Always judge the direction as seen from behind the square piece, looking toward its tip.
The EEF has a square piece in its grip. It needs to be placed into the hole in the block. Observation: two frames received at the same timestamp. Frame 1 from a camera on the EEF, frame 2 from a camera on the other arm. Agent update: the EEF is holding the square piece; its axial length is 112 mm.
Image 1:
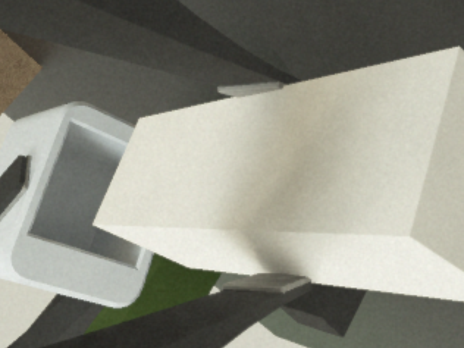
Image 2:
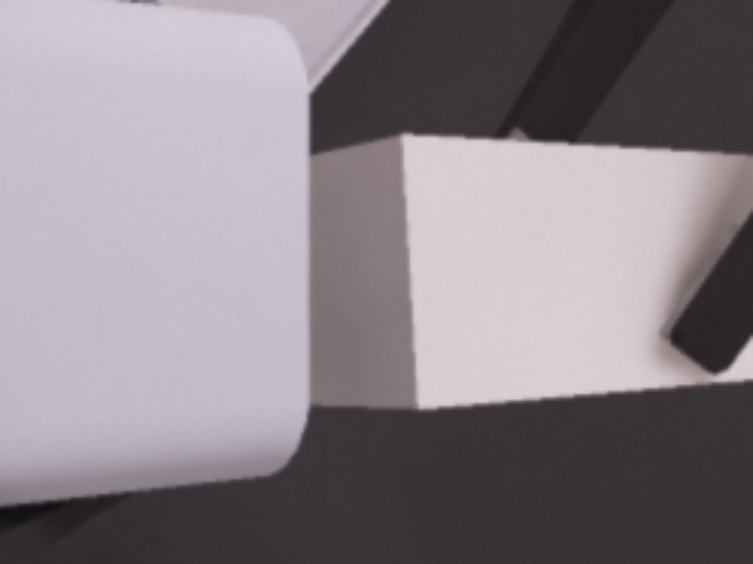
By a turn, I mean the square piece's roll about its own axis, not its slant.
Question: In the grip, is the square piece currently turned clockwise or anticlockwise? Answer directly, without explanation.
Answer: Clockwise
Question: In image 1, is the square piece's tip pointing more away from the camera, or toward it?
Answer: Away
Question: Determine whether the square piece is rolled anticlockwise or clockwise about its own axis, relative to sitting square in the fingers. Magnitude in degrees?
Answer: 26° clockwise
